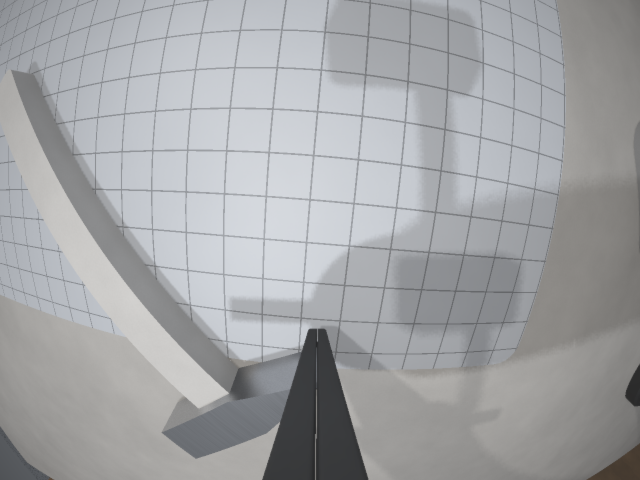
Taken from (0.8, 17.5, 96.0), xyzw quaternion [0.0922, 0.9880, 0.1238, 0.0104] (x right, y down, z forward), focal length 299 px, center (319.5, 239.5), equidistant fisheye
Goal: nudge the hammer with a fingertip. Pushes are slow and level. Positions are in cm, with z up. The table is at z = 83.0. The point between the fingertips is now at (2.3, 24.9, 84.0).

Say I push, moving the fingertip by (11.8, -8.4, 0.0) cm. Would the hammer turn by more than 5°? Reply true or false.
true
